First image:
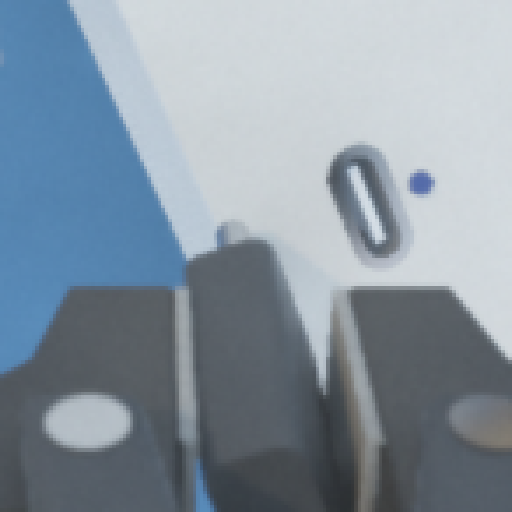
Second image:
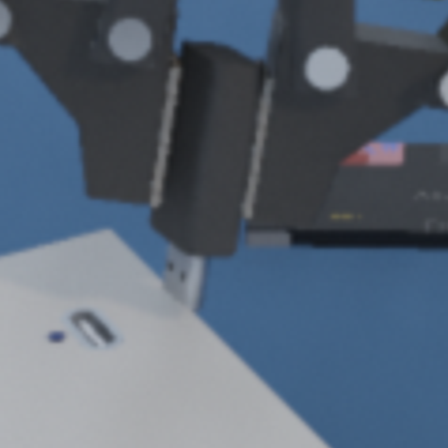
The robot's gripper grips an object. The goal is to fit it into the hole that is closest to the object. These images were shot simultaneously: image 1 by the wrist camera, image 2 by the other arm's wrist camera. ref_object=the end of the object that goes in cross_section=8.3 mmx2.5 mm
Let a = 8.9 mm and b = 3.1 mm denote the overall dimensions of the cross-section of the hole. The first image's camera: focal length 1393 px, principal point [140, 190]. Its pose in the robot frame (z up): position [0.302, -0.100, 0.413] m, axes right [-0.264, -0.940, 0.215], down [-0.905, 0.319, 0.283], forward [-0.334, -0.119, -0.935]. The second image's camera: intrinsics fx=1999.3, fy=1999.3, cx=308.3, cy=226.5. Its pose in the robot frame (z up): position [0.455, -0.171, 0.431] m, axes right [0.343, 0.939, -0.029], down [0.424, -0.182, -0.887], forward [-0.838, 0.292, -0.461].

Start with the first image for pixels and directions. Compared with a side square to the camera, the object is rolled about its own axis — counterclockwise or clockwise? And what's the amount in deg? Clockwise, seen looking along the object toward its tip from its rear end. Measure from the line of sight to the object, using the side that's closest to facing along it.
Counterclockwise, 12°
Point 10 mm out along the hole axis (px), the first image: [423, 249]
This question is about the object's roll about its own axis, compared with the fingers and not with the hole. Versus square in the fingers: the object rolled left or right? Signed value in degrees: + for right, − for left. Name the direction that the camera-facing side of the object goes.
-20
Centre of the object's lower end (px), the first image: [244, 264]
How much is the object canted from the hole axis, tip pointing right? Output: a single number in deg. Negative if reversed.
12
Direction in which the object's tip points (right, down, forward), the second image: [-0.17, 0.95, 0.26]
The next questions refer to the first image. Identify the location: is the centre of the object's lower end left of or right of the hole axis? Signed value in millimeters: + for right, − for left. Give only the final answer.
-10.4
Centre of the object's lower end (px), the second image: [182, 298]
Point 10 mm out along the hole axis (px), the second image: [85, 251]
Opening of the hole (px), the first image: [370, 207]
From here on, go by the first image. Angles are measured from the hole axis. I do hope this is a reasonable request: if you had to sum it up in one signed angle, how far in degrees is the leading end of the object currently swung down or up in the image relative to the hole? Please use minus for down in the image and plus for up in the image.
+11°
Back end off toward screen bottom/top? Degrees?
Toward screen bottom, 11°
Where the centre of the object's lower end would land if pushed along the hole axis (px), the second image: [182, 308]
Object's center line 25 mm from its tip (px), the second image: [215, 88]
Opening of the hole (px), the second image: [92, 328]
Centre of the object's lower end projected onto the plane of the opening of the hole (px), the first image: [240, 258]
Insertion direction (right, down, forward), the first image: [-0.21, -0.28, 0.93]
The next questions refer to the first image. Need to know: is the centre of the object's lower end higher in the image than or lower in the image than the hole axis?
Lower
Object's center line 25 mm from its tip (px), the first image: [272, 483]
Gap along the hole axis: 1.2 mm
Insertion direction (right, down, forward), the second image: [0.03, 0.89, 0.46]
